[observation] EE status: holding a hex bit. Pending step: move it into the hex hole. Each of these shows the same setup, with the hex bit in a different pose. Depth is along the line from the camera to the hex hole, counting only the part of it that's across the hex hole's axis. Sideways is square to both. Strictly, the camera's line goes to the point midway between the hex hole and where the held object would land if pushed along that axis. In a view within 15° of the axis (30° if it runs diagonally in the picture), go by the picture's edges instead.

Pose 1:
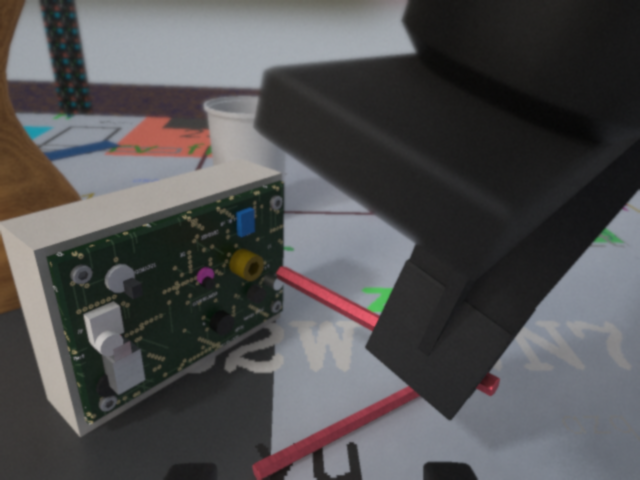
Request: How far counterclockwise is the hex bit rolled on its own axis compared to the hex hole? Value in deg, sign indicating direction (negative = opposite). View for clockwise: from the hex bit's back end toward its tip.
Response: -18
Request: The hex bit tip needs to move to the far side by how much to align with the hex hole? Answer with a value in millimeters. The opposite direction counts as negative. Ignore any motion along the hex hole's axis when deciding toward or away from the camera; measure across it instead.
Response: -1.6

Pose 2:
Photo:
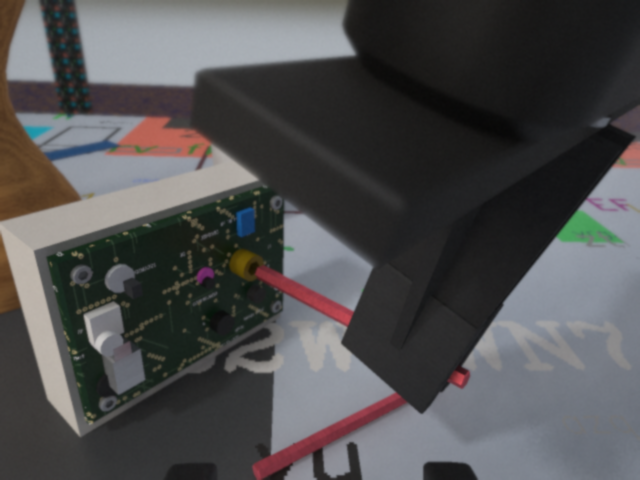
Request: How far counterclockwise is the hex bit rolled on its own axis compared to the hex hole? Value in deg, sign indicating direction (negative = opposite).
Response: 0
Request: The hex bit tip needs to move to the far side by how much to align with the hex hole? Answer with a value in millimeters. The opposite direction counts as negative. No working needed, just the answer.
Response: 0.0

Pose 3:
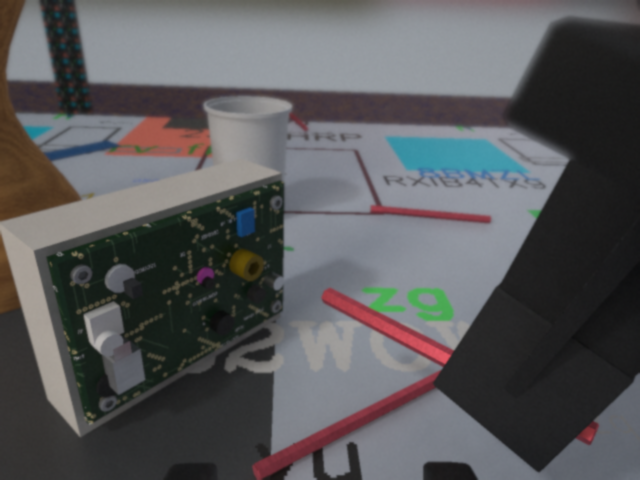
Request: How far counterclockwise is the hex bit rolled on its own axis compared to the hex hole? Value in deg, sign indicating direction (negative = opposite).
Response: -3
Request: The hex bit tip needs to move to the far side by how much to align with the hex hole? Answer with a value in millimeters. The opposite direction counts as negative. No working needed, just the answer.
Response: +2.4

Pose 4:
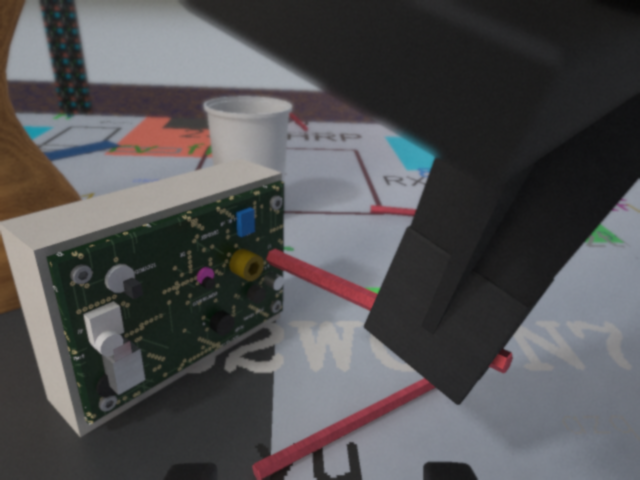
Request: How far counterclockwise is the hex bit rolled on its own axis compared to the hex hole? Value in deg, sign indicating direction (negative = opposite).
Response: +2
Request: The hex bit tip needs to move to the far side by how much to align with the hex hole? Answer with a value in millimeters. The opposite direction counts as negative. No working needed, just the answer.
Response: +9.4

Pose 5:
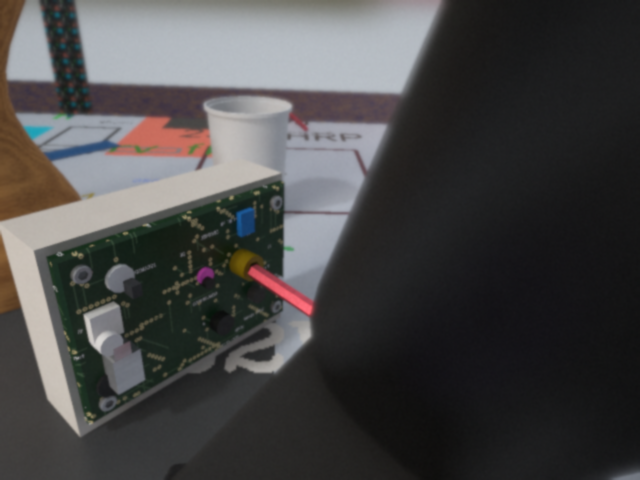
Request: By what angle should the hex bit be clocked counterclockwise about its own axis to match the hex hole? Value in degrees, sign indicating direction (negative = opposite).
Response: +2
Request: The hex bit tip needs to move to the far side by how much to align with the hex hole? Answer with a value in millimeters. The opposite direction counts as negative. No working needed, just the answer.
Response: +0.8

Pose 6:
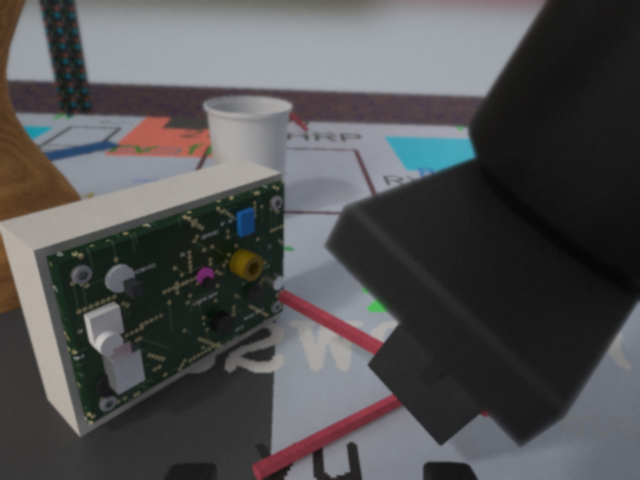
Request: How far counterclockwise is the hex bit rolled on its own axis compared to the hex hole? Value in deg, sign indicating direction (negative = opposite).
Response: +15
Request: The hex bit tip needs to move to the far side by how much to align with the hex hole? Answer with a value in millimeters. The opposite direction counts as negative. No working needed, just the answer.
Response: -8.8
